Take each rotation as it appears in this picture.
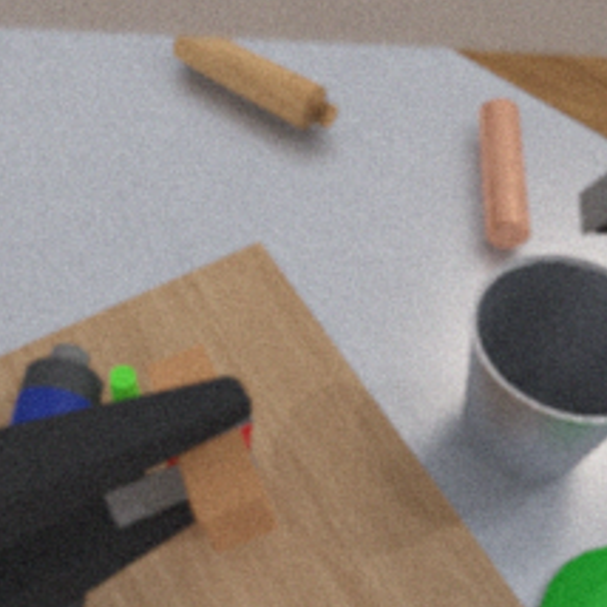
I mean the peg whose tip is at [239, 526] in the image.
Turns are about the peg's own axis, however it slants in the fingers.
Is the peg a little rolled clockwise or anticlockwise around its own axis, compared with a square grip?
anticlockwise
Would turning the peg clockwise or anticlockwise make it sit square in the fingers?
clockwise
